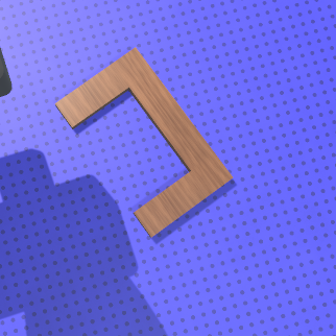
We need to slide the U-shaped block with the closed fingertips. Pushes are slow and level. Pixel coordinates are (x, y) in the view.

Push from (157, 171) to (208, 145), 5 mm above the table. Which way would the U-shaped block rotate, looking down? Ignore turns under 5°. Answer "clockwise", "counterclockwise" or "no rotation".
counterclockwise
